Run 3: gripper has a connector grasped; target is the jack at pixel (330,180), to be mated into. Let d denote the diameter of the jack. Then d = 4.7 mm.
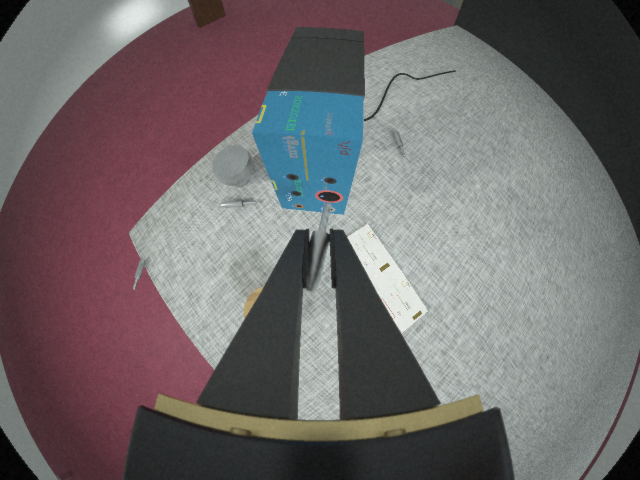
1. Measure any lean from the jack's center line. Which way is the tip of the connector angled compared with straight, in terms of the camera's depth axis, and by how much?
Away from the camera, 7°
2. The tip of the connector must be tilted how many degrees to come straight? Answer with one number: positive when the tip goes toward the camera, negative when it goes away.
+7°
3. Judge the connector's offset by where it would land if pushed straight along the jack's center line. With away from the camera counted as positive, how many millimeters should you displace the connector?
12.5 mm
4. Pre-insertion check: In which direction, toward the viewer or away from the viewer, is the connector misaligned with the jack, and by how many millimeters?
Toward the viewer, 12.5 mm
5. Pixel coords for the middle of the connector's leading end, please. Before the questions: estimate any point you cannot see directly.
[328, 204]
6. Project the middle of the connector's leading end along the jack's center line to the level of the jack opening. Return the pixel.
[331, 170]
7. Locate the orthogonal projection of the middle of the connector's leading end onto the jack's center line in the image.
[326, 212]
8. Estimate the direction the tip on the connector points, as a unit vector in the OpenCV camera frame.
[0.21, -0.90, 0.38]
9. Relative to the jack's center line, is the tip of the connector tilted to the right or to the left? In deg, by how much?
5° right
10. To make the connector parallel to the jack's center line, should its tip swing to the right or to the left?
left
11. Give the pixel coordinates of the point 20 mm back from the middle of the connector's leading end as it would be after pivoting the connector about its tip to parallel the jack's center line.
[323, 240]
